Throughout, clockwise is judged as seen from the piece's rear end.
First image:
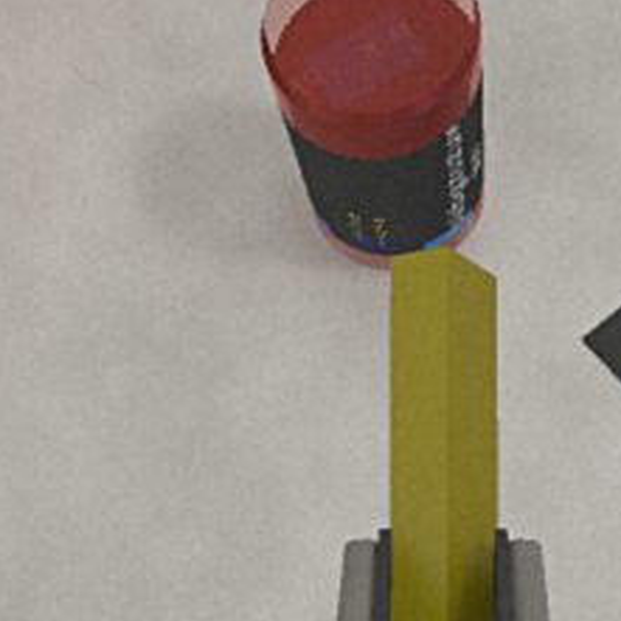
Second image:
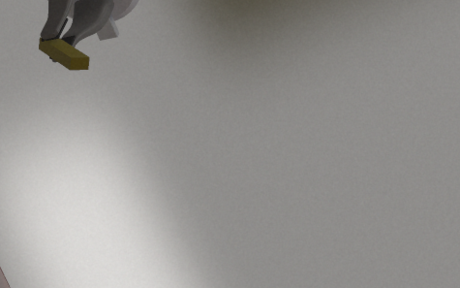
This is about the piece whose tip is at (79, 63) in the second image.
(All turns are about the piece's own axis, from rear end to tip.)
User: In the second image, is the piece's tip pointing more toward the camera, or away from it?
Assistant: toward
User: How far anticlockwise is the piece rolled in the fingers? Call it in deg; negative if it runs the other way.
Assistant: 30
